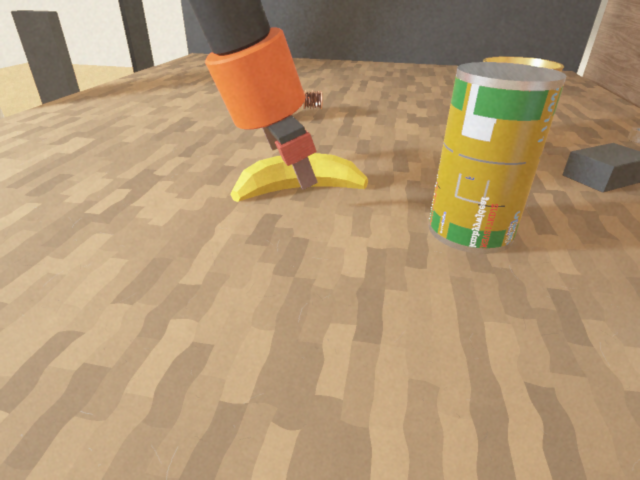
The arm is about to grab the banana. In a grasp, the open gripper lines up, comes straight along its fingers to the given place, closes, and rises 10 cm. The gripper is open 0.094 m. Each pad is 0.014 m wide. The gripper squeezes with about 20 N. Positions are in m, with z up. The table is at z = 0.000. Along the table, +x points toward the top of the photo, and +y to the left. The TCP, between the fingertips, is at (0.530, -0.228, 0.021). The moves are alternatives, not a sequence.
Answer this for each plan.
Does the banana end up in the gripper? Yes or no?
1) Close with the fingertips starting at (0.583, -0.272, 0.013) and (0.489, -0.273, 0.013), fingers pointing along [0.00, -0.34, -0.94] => Yes
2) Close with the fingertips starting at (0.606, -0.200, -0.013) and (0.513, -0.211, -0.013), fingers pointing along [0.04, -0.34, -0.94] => No
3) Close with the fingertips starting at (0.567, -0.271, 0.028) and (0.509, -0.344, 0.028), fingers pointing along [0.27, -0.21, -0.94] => No
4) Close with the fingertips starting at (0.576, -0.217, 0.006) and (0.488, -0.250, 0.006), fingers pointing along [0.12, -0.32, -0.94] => Yes
